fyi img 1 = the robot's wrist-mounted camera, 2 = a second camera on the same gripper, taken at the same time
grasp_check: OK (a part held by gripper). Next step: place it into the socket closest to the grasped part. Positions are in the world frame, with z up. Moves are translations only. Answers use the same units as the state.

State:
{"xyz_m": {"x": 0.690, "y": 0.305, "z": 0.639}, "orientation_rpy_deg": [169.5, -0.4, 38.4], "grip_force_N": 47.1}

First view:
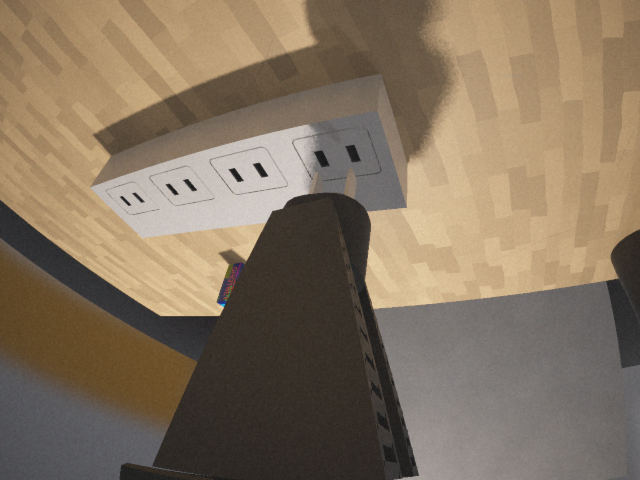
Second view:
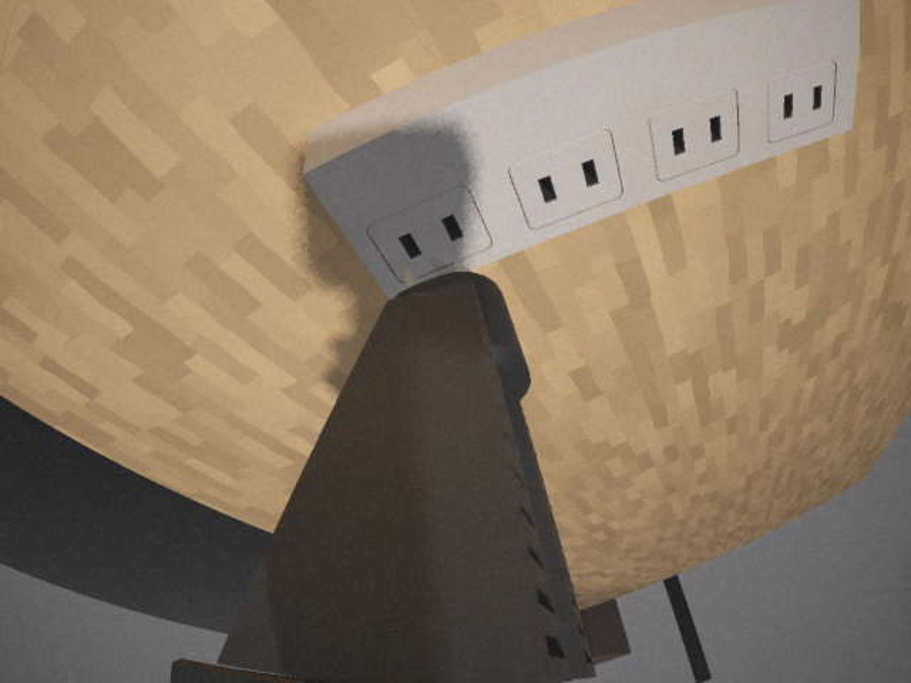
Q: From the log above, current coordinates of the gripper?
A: {"x": 0.690, "y": 0.305, "z": 0.639}

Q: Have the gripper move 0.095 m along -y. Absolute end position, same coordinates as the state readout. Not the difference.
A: {"x": 0.690, "y": 0.210, "z": 0.639}

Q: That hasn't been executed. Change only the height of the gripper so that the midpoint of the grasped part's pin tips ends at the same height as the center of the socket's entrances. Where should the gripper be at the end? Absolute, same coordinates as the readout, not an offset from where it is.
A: {"x": 0.690, "y": 0.305, "z": 0.628}

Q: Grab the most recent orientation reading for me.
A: [169.5, -0.4, 38.4]
